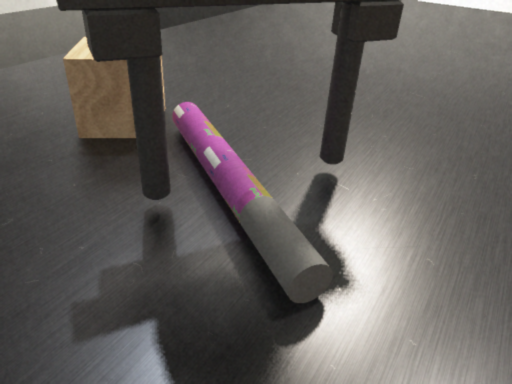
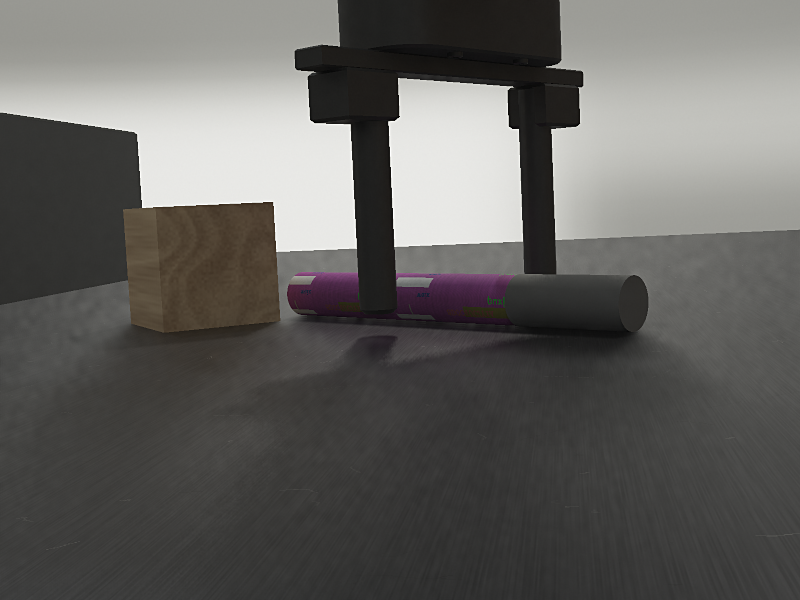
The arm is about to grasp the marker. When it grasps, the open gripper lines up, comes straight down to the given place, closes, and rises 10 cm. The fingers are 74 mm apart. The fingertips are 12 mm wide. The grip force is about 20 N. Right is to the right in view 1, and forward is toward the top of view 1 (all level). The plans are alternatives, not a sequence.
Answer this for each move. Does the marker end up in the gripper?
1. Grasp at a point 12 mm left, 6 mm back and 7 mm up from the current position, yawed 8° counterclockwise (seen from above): No.
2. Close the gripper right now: Yes.
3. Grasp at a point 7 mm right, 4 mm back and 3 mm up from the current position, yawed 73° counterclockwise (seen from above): No.
